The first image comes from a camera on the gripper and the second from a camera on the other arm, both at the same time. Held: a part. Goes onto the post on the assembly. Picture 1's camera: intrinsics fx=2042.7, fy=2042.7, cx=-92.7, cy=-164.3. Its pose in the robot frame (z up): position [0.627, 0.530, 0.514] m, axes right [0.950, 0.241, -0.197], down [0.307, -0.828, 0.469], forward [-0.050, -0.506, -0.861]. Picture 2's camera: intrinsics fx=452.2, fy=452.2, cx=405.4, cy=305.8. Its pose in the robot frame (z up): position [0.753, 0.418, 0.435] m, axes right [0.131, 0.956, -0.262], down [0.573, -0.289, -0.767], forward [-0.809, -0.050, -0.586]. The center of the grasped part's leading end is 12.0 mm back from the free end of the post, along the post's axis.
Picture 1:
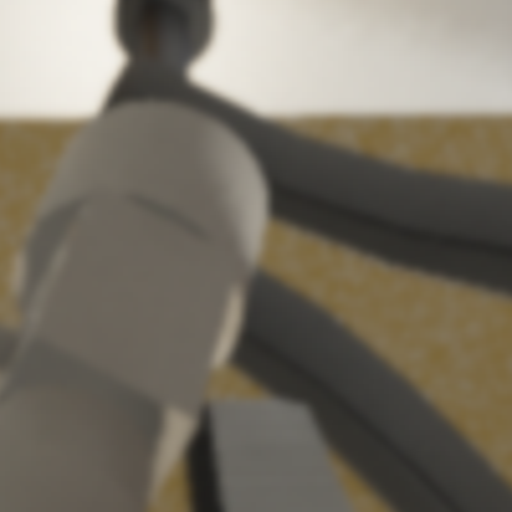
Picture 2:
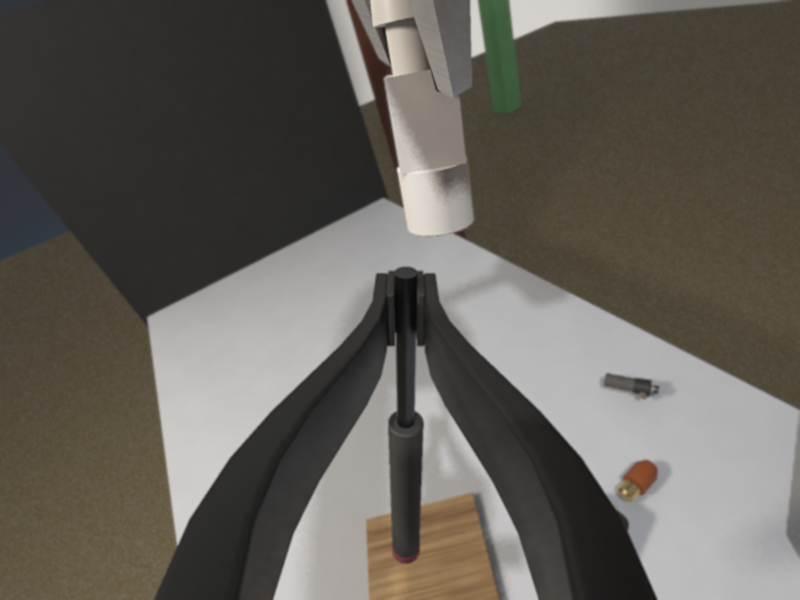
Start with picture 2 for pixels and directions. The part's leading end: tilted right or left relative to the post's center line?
Right
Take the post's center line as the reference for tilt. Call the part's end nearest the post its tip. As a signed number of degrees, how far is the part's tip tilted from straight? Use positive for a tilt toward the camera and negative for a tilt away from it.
+6°
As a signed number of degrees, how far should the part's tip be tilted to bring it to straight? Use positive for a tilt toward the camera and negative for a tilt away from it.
-6°
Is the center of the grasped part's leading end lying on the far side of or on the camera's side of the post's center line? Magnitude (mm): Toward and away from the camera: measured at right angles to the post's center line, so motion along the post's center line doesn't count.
Far side, 5 mm
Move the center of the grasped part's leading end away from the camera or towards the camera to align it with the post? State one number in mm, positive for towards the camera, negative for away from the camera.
+5
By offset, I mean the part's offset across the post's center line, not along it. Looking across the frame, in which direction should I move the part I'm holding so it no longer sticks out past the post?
To the left.
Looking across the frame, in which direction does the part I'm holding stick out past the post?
To the right.
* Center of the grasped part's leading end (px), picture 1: (161, 194)
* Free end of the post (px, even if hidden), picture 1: (159, 243)
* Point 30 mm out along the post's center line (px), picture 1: (157, 417)
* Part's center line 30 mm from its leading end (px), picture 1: (84, 411)
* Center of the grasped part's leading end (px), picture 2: (440, 223)
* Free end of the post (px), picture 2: (405, 272)
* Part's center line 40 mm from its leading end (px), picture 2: (415, 47)
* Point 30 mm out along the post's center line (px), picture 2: (405, 158)
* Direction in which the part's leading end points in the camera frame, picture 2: [0.17, 0.86, 0.48]
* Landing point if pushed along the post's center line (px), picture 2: (438, 264)
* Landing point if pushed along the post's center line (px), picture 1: (162, 138)
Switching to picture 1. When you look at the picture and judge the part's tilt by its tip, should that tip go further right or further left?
The tip should go further left.
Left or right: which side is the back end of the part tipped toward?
Left
